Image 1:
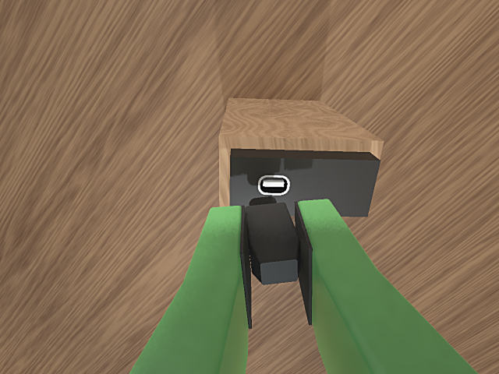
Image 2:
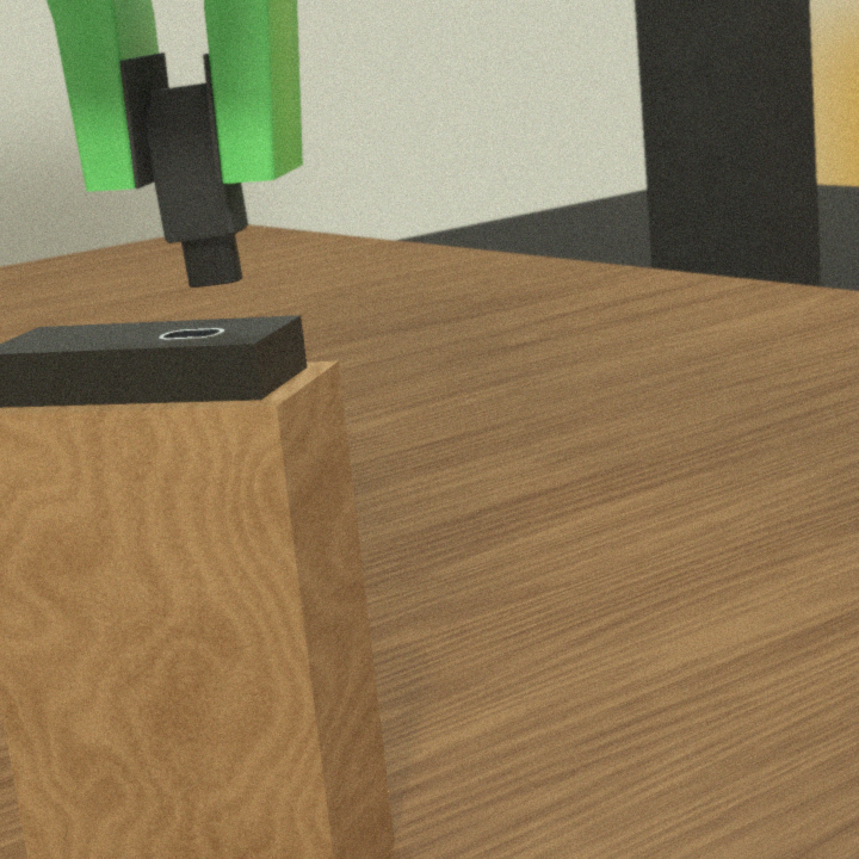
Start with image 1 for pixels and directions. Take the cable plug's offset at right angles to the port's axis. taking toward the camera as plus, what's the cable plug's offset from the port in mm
-3 mm
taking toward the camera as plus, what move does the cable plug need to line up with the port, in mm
+3 mm
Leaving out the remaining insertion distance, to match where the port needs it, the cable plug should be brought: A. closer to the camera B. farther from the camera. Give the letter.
A
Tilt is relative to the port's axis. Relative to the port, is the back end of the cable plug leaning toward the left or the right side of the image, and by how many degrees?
Toward the right side, 3 degrees
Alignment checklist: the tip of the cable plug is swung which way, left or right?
left
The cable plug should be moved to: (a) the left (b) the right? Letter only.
b
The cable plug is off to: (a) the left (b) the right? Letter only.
a
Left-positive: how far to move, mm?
-5 mm
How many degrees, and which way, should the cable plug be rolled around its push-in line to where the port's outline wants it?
7° clockwise.
